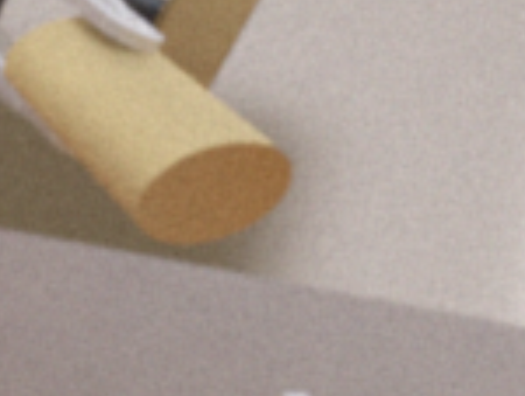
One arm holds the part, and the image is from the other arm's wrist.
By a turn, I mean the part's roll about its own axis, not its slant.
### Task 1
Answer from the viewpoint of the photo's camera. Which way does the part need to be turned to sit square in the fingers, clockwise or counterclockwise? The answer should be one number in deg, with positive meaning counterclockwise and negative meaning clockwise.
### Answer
-26

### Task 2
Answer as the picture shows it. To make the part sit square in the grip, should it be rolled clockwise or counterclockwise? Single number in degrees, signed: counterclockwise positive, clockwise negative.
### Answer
-26
